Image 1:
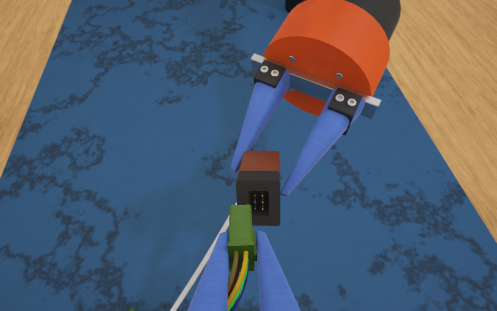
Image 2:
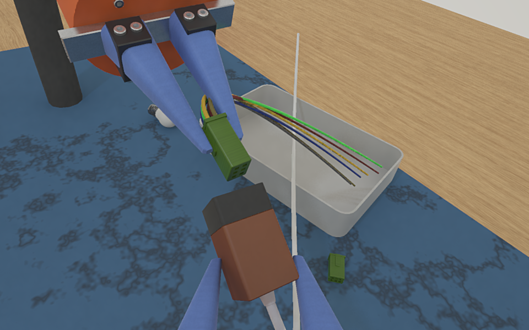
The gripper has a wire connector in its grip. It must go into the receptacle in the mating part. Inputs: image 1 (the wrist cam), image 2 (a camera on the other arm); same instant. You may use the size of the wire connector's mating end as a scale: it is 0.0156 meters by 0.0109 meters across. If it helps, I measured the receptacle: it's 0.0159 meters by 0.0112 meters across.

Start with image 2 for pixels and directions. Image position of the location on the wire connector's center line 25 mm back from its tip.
(215, 129)
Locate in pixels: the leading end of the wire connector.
(239, 171)
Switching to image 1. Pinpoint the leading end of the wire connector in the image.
(241, 215)
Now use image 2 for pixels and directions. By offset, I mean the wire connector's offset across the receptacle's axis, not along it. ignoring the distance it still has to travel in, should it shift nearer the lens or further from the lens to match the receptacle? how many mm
nearer the lens, 3.4 mm
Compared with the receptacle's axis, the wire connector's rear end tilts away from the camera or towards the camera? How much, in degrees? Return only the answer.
away, 8°
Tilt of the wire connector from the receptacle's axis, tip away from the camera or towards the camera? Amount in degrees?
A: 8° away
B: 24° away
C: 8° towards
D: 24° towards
C
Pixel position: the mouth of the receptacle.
(231, 197)
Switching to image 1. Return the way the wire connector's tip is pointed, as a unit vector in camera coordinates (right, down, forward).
[-0.03, -0.54, 0.84]
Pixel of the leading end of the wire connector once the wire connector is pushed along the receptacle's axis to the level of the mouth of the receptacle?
(243, 204)
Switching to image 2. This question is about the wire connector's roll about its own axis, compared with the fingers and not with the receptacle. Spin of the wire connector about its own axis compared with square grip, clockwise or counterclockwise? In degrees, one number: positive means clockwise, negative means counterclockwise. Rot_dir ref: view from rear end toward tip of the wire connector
-1
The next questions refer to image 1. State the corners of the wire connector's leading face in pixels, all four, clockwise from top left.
(229, 204), (251, 204), (251, 226), (231, 227)
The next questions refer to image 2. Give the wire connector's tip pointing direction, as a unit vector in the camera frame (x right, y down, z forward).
[0.50, 0.81, -0.31]
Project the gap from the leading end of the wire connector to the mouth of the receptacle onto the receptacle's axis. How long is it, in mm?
11.0 mm
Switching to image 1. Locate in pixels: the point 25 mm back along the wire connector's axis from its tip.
(241, 254)
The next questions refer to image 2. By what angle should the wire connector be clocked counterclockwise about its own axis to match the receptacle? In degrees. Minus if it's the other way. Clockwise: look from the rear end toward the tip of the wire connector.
1
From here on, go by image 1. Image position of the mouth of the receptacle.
(258, 203)
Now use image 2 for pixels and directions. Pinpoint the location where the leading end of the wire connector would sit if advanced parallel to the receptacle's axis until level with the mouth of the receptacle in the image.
(247, 192)
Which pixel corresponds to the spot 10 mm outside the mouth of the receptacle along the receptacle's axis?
(223, 177)
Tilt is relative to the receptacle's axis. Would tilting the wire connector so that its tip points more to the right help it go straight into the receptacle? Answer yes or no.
no
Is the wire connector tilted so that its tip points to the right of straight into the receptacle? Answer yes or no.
yes
